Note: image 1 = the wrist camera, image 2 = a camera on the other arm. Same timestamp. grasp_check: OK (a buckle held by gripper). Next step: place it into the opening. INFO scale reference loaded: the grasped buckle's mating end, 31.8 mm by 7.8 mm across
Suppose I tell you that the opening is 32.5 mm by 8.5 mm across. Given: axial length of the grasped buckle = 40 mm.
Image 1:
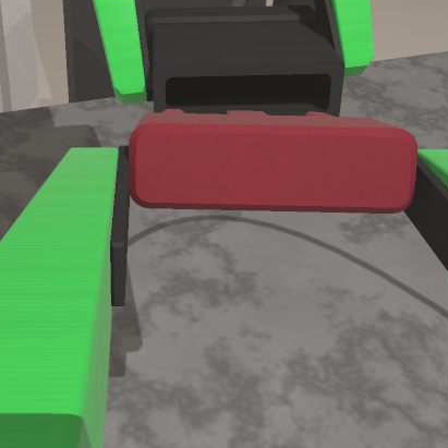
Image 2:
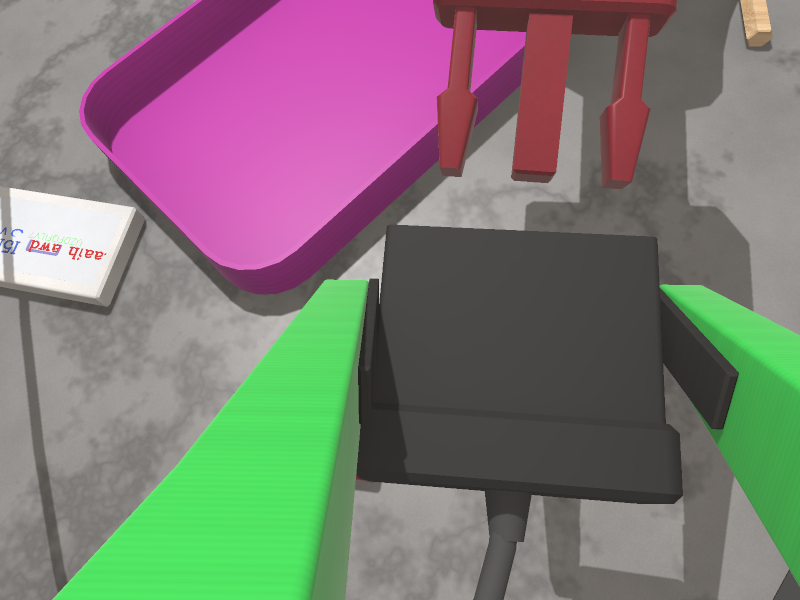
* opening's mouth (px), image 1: (248, 95)
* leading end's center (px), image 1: (243, 132)
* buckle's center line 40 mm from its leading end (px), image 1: (273, 170)
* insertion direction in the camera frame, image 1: [-0.04, -0.47, 0.88]
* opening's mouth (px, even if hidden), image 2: (514, 249)
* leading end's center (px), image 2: (532, 178)
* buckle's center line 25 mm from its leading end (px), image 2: (549, 15)
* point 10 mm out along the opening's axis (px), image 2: (516, 188)
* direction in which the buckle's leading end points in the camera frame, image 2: [-0.10, 0.99, 0.05]
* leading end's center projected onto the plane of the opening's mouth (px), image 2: (530, 254)
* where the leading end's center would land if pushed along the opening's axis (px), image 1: (235, 103)

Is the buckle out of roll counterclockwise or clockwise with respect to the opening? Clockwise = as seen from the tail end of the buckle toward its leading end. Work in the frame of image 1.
clockwise

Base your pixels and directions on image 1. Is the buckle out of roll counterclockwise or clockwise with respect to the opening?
clockwise

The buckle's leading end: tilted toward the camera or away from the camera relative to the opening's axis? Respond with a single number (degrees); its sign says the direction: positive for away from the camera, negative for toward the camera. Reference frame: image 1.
20

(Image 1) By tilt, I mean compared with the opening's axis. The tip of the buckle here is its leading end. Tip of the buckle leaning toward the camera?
No

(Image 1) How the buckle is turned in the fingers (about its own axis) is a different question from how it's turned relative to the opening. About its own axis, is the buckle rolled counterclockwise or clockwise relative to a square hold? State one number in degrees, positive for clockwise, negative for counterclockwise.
1

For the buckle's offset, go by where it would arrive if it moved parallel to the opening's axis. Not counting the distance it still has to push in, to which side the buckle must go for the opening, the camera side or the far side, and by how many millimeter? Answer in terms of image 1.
To the camera side, 1 mm.

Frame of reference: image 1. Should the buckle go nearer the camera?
Yes

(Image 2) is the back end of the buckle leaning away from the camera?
no

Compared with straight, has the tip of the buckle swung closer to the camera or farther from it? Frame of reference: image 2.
farther
